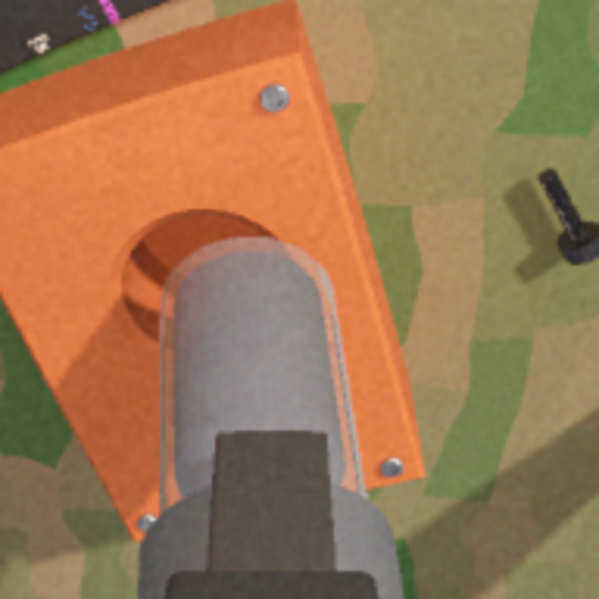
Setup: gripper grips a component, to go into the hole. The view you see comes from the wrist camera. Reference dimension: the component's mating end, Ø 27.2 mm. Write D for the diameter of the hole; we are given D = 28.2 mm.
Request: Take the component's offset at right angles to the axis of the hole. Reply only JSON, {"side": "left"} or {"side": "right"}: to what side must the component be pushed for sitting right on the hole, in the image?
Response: {"side": "left"}
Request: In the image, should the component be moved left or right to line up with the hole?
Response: Left
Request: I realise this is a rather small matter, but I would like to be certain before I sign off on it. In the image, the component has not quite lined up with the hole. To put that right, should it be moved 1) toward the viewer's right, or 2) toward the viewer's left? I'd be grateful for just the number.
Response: 2
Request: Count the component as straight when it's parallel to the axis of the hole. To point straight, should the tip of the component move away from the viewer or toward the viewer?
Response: away
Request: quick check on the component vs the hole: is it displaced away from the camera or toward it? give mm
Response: toward the camera, 4.3 mm
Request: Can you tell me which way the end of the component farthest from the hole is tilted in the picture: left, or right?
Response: Right
